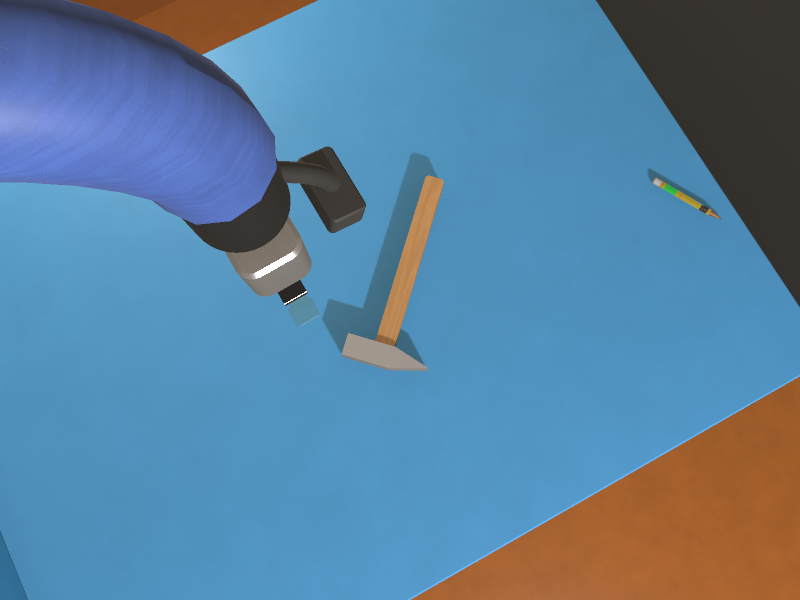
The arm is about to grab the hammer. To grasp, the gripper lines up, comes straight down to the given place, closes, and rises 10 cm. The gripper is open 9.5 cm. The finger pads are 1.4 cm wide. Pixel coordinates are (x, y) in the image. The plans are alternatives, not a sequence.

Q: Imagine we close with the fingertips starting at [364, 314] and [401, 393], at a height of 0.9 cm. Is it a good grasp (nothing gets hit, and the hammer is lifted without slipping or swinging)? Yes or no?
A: Yes

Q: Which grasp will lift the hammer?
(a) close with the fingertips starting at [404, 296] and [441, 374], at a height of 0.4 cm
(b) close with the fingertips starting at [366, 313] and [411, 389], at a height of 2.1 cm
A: (b)

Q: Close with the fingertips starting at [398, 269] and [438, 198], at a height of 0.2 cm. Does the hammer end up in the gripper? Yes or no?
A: No

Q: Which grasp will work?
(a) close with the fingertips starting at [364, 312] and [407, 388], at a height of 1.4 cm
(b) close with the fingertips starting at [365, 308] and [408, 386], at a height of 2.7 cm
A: (a)
